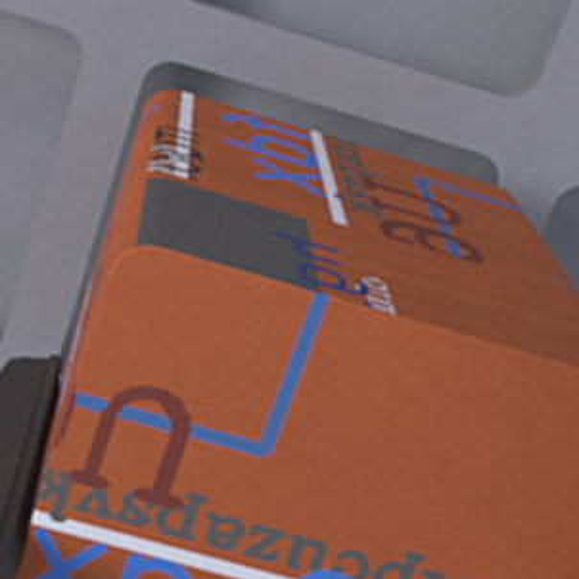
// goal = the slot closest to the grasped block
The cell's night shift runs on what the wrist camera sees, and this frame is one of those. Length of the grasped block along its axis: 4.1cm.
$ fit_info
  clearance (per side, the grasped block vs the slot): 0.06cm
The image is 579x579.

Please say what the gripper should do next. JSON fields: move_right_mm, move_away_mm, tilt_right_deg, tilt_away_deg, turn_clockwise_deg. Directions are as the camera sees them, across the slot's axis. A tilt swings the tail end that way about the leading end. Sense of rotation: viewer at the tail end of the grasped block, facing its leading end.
{"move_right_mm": -0.2, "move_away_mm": -0.2, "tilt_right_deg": 0, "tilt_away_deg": 0, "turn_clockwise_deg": 0}

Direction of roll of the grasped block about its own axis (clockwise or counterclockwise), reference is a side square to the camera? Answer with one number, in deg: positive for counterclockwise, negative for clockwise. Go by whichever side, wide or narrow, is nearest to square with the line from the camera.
-24

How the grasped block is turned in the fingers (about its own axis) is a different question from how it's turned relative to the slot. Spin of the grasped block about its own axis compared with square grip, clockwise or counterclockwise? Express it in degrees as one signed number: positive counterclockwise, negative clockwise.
-14

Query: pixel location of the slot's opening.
[273, 274]

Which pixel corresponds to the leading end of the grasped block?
[279, 309]

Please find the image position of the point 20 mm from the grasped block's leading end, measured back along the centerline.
[291, 408]

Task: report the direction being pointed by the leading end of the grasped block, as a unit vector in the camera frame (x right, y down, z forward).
[0.00, -0.28, 0.96]

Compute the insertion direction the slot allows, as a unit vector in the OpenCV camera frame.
[0.00, -0.27, 0.96]

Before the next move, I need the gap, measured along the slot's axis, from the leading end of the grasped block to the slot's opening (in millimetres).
8.9

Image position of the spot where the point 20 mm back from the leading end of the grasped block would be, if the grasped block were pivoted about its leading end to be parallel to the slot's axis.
[291, 407]

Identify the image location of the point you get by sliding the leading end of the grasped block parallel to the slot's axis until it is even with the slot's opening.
[275, 275]
